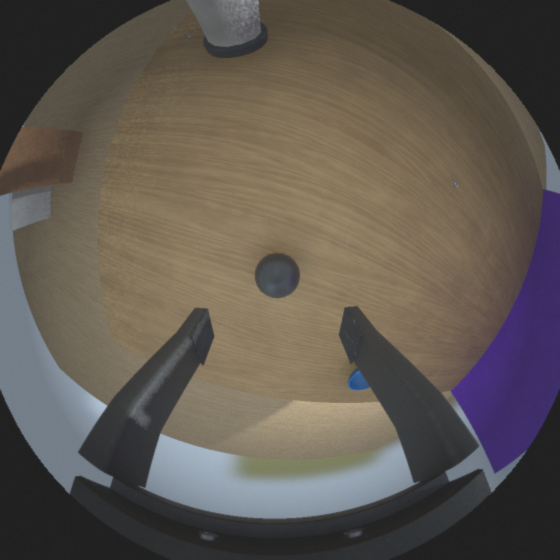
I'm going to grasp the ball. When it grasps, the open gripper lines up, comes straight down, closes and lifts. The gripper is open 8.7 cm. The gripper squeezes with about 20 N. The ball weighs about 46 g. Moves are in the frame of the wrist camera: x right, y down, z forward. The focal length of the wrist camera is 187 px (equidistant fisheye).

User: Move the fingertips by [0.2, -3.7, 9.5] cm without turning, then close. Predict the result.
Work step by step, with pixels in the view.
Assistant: Open fingertips: [242, 272] and [317, 272]
Their height above the table: 2.8 cm
Way in: clear.
The fingers overlap it by 2.5 cm from their tips.
Width at the pads: 5.1 cm
Once gripped, the pads press on it about 10° from head-on.
Weight: about 46 g
Center of mass: [277, 275], 0.4 cm horizontally from the middle of where it's gripped
The pads can hold that.
Answer: It's held firmly, and lifts cleanly.
